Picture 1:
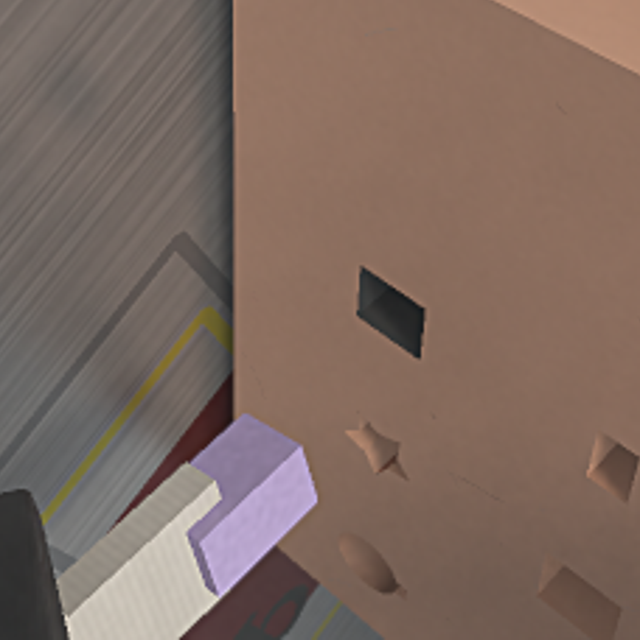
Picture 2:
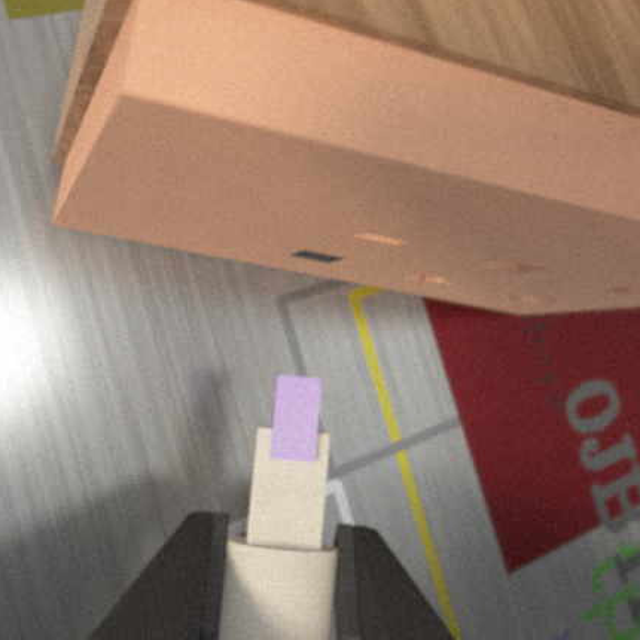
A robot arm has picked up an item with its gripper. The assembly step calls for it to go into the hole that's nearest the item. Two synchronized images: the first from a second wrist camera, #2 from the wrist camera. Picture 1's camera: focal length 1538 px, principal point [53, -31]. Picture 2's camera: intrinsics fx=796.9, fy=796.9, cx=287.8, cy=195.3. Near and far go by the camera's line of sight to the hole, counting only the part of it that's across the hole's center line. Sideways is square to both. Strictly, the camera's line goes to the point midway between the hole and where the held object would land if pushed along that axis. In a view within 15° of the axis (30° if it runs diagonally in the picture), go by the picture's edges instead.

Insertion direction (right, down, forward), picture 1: [0.74, -0.46, 0.49]
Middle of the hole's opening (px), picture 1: [390, 312]
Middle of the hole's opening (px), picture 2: [316, 256]

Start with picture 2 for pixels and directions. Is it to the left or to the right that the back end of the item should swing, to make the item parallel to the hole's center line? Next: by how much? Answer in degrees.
Left, 2 degrees
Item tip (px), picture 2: [298, 376]
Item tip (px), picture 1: [282, 455]
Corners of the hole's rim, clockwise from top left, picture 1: [360, 264], [426, 309], [420, 360], [356, 316]
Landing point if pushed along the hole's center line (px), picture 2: [314, 251]
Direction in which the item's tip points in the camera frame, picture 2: [0.10, -0.97, 0.22]

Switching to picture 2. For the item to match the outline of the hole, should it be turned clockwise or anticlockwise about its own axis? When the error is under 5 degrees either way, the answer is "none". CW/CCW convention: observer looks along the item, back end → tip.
Clockwise
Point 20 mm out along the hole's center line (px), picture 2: [294, 427]

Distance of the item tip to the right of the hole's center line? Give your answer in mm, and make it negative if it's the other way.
0
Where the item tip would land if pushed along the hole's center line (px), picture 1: [427, 322]

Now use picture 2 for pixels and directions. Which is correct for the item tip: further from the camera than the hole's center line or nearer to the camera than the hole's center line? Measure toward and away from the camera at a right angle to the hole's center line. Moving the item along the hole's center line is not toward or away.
Nearer
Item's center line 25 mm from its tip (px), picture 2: [276, 617]
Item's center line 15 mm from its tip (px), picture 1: [106, 621]

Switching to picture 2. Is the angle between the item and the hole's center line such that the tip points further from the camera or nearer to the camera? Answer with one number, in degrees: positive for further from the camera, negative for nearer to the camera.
-1
